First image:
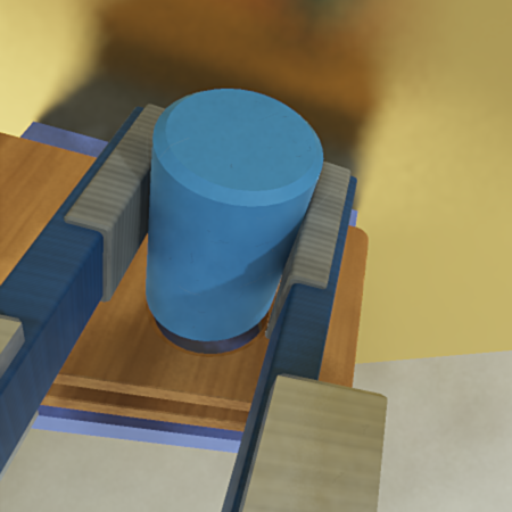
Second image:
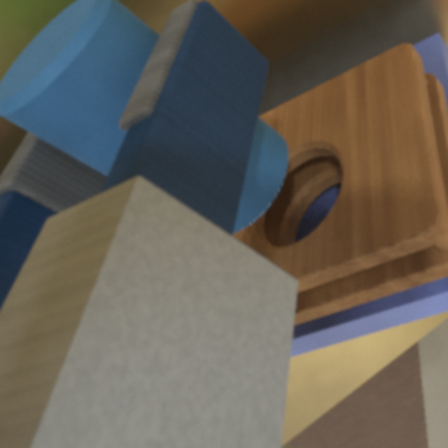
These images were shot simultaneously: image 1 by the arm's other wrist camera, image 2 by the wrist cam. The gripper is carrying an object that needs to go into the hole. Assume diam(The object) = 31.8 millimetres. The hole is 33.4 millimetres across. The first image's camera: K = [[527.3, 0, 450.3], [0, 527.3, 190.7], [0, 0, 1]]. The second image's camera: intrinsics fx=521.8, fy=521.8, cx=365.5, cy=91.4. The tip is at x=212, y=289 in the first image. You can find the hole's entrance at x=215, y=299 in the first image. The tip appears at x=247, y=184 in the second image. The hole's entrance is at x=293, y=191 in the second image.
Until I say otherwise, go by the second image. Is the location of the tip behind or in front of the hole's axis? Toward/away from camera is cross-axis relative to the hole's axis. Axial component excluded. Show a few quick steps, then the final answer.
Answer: The second image: tip at x=247, y=184, hole at x=293, y=191
The first image: tip at x=212, y=289, hole at x=215, y=299
Let g be the gap along the axis, d the offset away from the second image's camera, and s the offset downward in the second image
s ≈ 6.1 mm
In the second image it looks 11.2 mm out along the axis: 0.79 g + 0.61 d - 0.01 s = 11.2
In the first image it looks -1.3 mm across the axis (right is positive): -0.64 d - 0.77 s = -1.3
Solving: g = 18.4 mm, d = -5.3 mm
So: In front

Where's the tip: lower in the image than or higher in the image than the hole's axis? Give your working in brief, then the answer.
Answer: Tip at x=247, y=184, hole at x=293, y=191
Gap along the axis ≈ 18.4 mm
Pushed straight in, it lands at x=289, y=215
Its miss has a component of 21.2 px toward the bottom of the picture
Scale that way ≈ 3.47 px/mm
Offset = 21.2 / 3.47 = 6.1 mm
So: Lower

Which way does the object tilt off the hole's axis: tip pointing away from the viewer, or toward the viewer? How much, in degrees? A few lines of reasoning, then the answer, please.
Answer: Tip at x=247, y=184
50 mm back along its center line: x=87, y=73
If it were straight, that would be at x=91, y=68
The difference has a component of 0.8 px toward the viewer
At about 1.25 px/mm, that's 0.8 / 1.25 = 0.6 mm
Its back end leans asin(0.6 / 50) = 1° that way, so its tip points away from the viewer
So: 1° away

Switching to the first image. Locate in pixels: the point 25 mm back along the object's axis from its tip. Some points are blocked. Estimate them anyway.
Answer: x=224, y=236

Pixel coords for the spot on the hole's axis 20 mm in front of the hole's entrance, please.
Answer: x=224, y=263

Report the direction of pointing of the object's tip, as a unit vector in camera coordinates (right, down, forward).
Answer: [-0.41, 0.63, 0.66]

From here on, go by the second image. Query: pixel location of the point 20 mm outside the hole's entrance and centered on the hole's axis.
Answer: x=249, y=156

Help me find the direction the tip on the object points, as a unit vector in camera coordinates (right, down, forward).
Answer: [0.55, 0.58, 0.61]

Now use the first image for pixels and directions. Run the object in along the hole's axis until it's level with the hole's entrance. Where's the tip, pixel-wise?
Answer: x=204, y=322

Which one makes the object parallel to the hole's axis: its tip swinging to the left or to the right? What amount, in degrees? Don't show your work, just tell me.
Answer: 1° left

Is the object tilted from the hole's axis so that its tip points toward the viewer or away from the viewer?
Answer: Away

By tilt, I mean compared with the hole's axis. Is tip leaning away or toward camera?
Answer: away
